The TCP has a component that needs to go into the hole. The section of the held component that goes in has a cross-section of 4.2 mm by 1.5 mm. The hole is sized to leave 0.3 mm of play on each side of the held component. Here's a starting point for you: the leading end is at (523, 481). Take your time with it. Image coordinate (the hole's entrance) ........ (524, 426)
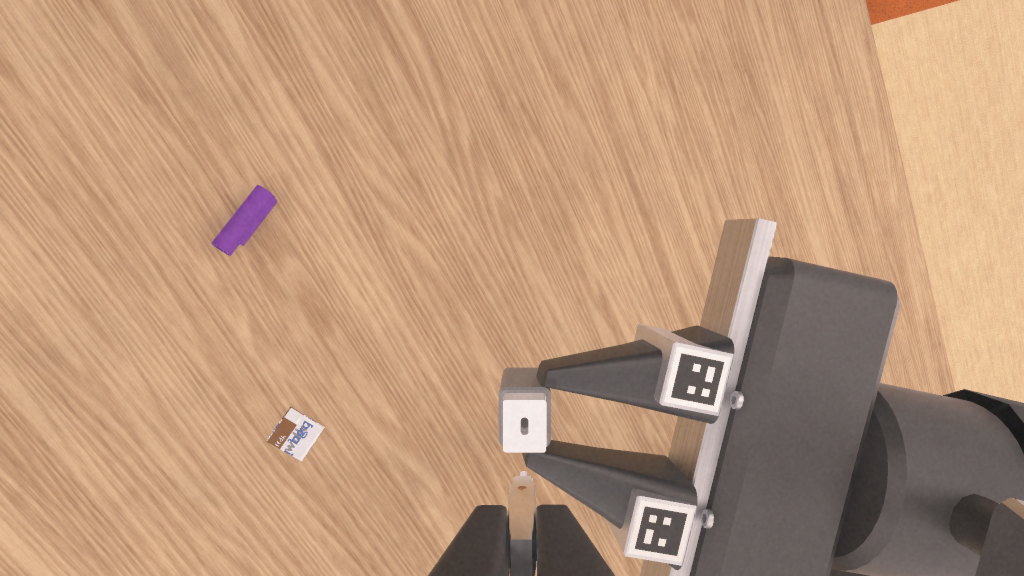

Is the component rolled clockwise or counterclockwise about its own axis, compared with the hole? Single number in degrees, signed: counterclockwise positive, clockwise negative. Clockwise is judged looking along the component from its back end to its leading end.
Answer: 1

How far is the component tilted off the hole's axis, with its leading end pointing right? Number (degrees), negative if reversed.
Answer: 0

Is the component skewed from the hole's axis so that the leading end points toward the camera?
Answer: no

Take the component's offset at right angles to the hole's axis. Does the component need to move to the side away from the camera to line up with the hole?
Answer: Yes

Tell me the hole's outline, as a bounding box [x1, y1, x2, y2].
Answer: [520, 417, 528, 435]

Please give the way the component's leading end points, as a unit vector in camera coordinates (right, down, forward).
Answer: [0.03, -0.03, 1.00]

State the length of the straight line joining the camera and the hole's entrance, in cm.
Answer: 17.0 cm

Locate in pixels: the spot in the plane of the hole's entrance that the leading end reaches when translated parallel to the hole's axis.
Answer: (525, 415)
